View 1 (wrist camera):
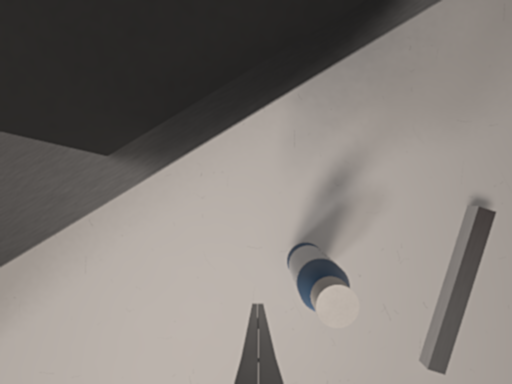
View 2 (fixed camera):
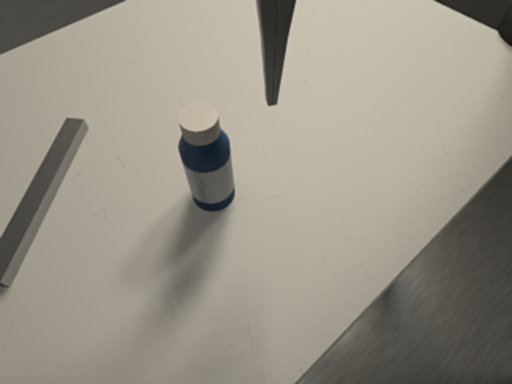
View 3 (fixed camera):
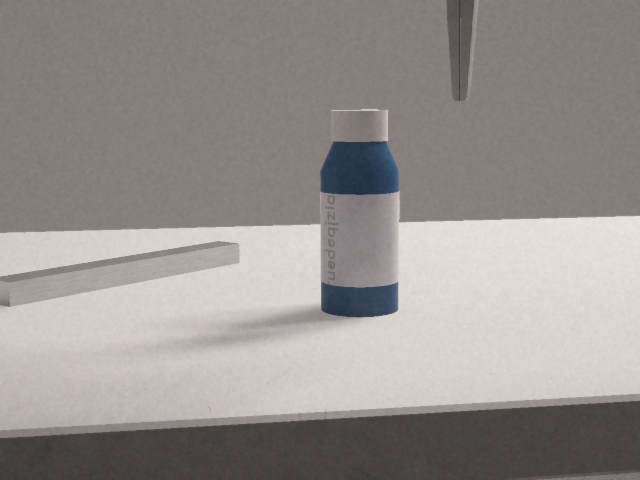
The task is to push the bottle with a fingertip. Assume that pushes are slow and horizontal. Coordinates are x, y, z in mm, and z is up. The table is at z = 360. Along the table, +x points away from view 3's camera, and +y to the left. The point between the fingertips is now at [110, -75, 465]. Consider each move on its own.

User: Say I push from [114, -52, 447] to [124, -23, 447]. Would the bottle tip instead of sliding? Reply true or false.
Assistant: true

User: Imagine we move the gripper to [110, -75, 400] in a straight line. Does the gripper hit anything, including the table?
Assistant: No
